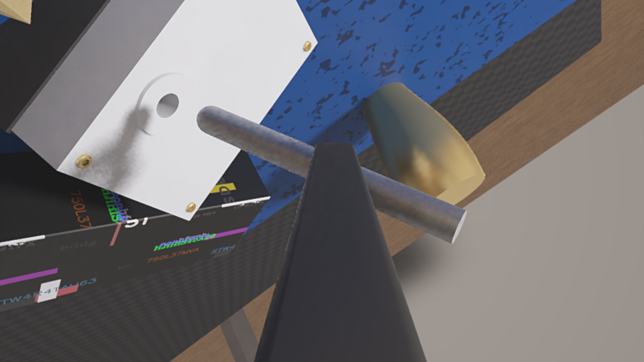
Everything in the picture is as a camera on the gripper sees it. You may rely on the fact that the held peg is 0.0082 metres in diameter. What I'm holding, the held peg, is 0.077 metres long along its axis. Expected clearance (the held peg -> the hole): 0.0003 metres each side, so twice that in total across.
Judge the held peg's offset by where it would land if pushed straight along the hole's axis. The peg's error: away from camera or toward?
Toward the camera.
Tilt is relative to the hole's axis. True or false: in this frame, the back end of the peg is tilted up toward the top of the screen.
True
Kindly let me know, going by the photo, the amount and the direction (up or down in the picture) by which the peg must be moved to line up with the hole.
Down, 3 mm
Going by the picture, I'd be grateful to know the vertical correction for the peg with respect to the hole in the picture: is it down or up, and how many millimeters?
Down, 3 mm
